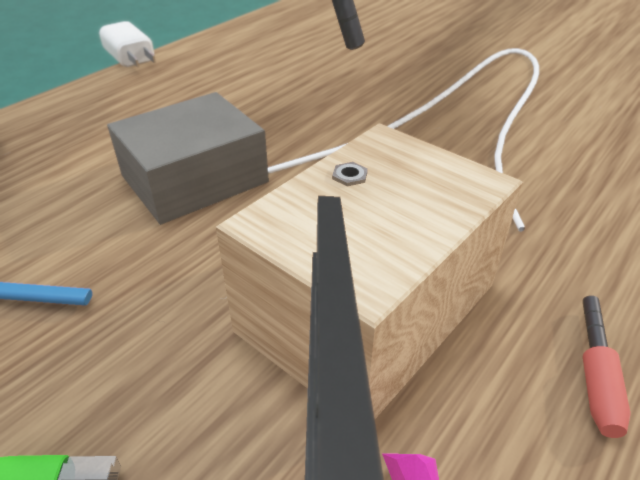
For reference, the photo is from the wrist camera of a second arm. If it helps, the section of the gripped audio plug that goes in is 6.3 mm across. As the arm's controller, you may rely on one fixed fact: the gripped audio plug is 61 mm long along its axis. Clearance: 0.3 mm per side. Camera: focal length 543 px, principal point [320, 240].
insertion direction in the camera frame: [0.00, 0.75, 0.66]
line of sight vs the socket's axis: 56 degrees

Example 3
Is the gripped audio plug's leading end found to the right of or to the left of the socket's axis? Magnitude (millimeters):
0 mm
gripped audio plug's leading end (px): [356, 46]
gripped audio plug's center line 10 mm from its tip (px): [347, 15]

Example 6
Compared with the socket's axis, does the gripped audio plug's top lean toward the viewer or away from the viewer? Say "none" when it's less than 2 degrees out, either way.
away

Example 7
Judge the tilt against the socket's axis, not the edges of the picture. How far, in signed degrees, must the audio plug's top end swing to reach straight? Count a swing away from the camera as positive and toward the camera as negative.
-5°
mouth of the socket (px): [350, 171]
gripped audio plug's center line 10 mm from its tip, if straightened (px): [357, 14]

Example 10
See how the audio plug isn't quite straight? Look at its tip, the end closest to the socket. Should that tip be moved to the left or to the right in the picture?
Left

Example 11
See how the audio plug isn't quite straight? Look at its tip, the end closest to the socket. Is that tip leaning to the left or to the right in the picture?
Right
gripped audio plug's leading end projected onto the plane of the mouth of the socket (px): [350, 170]
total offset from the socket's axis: 1 mm
